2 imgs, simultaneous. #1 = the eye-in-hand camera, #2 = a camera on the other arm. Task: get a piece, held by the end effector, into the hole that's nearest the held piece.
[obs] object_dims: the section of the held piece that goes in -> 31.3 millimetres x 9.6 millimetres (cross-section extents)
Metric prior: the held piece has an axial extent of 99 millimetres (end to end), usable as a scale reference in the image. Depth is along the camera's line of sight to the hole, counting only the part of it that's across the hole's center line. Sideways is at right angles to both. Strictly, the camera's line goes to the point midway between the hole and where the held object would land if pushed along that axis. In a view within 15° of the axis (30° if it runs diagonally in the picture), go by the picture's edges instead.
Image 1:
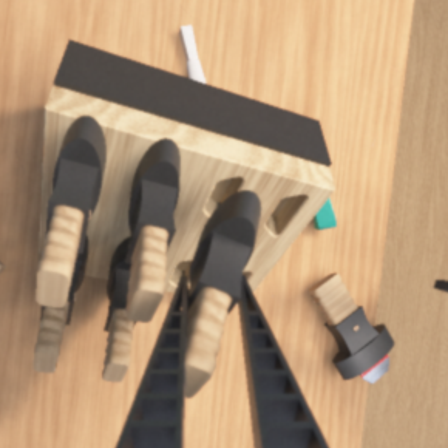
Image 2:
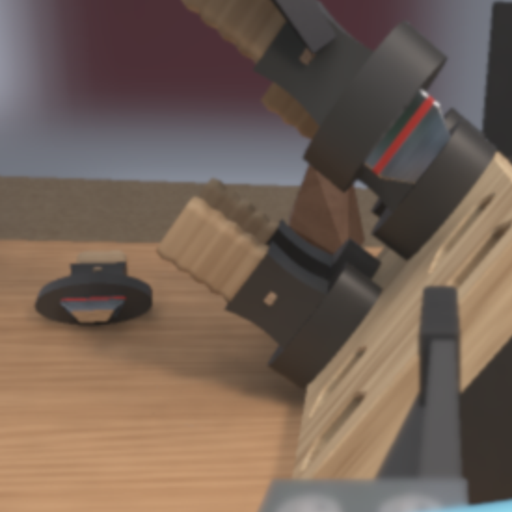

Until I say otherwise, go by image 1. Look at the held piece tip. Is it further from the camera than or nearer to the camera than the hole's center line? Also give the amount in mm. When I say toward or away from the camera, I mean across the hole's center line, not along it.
Nearer, 11.9 mm
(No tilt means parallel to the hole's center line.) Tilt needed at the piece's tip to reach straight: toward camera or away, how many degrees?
Toward, 6°
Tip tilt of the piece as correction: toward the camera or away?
As correction, the tip should be tilted 6° toward the camera.
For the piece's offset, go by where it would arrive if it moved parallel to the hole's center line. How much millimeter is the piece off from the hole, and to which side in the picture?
5.8 mm to the right
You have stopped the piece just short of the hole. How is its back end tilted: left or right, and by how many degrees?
Left, 12°
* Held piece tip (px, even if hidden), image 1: (233, 212)
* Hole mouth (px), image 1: (221, 199)
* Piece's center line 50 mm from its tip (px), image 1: (213, 284)
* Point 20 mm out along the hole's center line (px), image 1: (222, 225)
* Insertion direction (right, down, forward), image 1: [0.02, -0.82, 0.57]
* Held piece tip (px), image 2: (433, 160)
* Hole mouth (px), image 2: (460, 230)
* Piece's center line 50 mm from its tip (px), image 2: (319, 63)
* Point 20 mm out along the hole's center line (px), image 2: (416, 196)
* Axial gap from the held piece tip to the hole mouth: 23.1 mm
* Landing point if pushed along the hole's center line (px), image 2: (484, 201)
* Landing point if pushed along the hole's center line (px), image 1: (230, 182)
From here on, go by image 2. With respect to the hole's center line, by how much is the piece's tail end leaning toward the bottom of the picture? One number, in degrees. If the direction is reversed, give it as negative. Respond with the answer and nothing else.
-1
